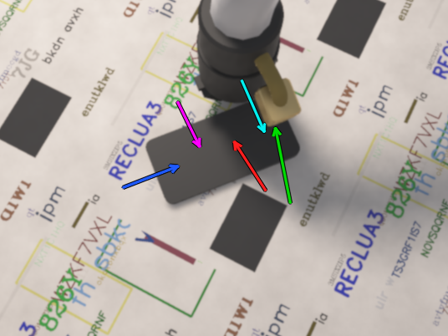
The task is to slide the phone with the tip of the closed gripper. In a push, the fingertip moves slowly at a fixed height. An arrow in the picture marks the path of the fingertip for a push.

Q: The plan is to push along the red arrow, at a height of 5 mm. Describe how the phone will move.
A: It slides, and turns counterclockwise by about 15° (seen from above).
